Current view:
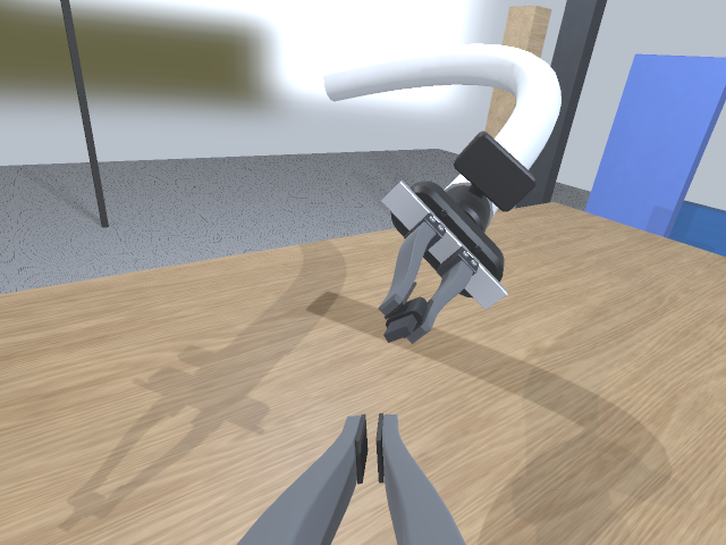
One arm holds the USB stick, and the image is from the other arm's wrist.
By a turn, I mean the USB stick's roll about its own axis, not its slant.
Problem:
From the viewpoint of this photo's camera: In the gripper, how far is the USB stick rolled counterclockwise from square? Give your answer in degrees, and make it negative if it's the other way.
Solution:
-16
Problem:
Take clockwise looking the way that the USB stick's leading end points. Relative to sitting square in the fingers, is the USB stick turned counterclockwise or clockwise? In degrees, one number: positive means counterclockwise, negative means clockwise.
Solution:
+16
